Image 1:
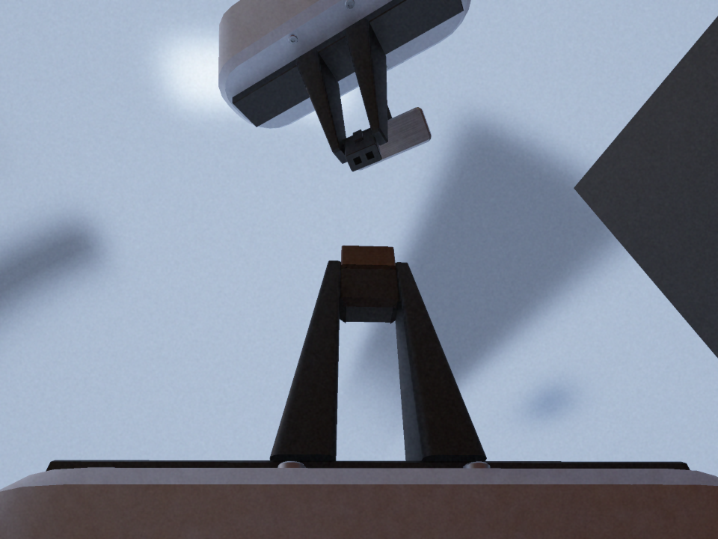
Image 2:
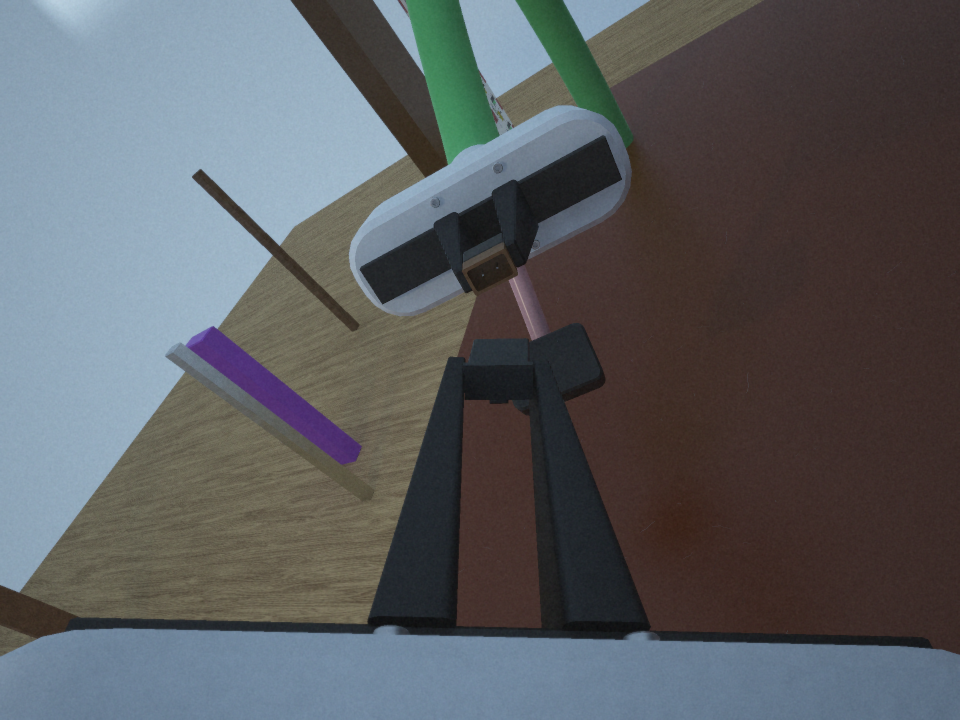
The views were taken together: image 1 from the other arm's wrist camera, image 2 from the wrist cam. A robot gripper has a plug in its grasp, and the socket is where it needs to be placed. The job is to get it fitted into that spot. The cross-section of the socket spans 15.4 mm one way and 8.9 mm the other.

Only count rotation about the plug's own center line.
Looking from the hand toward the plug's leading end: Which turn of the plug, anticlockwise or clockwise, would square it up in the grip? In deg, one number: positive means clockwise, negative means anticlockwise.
5
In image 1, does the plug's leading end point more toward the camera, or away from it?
toward
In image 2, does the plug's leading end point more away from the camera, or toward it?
away
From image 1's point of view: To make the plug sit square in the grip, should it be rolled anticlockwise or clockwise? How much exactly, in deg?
5° anticlockwise
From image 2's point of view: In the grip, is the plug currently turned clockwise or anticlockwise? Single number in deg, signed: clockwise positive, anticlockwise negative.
-5
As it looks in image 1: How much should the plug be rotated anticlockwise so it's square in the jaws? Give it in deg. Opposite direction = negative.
5
